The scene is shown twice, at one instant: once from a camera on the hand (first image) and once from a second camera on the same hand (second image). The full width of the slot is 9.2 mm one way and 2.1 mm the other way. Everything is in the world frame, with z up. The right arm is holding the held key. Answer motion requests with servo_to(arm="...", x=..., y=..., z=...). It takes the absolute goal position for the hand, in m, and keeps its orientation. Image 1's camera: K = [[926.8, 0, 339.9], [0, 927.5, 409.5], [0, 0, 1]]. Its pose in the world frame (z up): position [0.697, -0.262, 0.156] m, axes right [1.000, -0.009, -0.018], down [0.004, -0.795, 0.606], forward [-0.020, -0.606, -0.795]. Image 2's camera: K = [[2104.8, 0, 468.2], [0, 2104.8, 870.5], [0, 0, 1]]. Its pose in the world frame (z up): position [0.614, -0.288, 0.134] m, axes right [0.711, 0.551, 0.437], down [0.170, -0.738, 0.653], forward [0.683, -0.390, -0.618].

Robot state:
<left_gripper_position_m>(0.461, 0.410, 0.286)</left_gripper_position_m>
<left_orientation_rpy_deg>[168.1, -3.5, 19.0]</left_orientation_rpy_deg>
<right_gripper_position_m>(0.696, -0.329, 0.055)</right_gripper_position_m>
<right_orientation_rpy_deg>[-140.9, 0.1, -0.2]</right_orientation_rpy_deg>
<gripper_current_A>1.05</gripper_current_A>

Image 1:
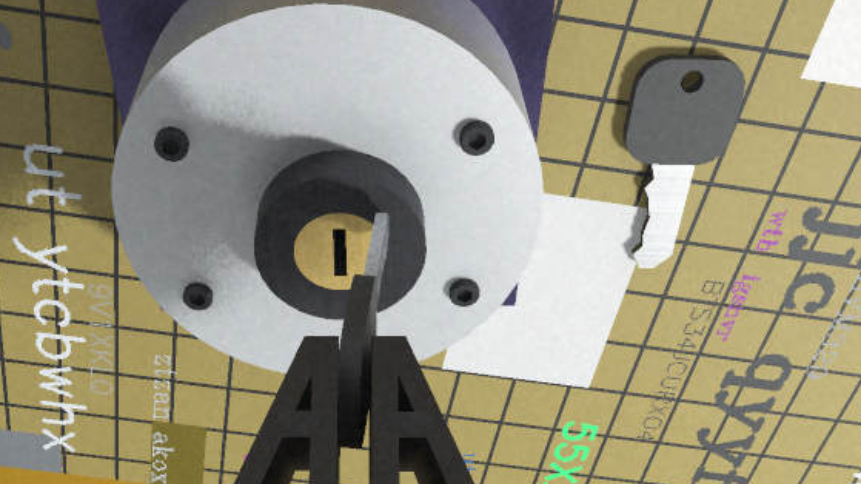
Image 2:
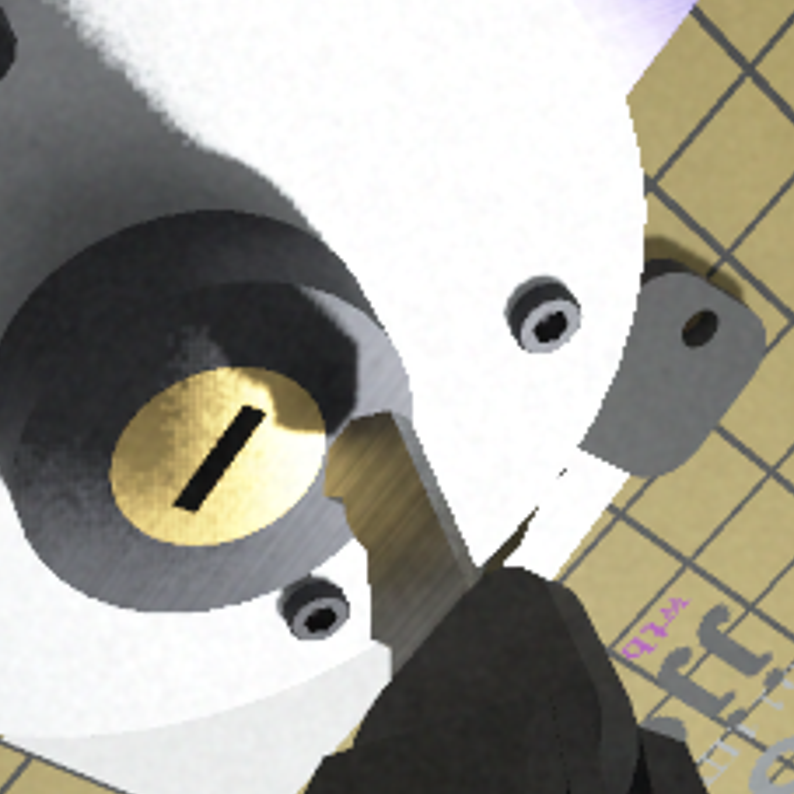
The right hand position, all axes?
(0.696, -0.329, 0.055)
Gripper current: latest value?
1.05 A
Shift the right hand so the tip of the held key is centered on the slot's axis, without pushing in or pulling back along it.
servo_to(arm="right", x=0.689, y=-0.335, z=0.054)
